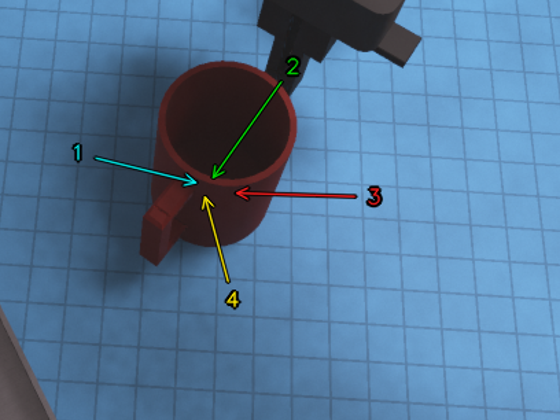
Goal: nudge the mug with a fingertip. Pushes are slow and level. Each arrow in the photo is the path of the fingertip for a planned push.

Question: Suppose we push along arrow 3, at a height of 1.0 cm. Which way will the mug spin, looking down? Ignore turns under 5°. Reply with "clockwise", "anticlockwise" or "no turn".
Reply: no turn
